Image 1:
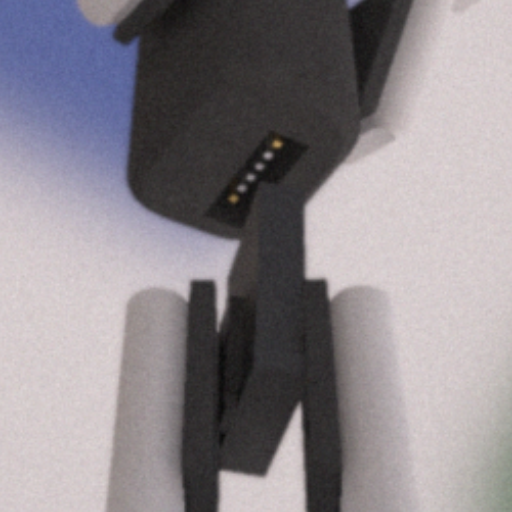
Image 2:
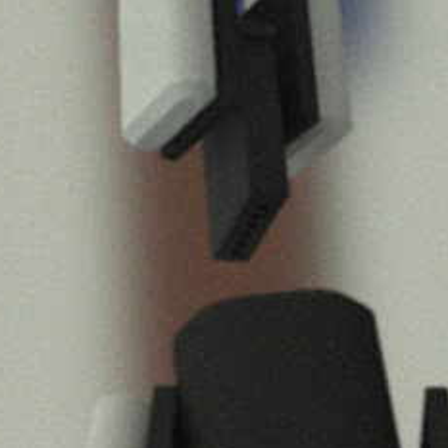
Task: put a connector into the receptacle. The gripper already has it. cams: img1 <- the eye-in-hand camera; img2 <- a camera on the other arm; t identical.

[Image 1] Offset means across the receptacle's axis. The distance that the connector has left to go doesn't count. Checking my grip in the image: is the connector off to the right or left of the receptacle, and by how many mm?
Right, 0.9 mm
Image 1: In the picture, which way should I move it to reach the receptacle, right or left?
left
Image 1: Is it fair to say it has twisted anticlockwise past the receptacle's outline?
Yes
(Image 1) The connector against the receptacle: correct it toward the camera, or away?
away
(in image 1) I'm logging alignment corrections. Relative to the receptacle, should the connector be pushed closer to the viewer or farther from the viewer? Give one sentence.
It should be pushed farther from the viewer.
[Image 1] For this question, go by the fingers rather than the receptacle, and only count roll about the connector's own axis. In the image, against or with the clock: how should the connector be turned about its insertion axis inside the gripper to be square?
against the clock
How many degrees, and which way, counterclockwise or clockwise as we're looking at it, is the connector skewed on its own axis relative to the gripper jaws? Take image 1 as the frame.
14 degrees clockwise
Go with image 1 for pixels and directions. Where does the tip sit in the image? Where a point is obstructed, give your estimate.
(264, 233)
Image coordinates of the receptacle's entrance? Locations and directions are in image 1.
(255, 181)
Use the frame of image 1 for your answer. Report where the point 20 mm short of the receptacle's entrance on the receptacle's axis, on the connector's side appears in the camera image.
(257, 328)
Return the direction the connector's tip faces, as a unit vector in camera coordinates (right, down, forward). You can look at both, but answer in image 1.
[0.06, -0.67, 0.74]
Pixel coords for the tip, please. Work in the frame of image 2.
(249, 230)
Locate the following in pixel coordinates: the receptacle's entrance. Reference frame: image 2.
(247, 346)
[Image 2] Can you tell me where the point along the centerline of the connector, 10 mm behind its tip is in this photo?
(241, 154)
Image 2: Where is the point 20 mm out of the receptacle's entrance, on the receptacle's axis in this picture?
(225, 189)
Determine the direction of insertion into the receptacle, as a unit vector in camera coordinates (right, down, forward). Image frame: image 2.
[0.13, 0.87, -0.48]
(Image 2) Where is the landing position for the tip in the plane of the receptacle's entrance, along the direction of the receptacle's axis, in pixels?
(263, 326)
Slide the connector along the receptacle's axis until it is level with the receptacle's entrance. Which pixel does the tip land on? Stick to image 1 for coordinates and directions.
(262, 151)
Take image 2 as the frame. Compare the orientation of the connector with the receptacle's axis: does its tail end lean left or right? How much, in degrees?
2 degrees right
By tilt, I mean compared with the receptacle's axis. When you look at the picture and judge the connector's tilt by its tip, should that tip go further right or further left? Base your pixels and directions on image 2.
The tip should go further right.
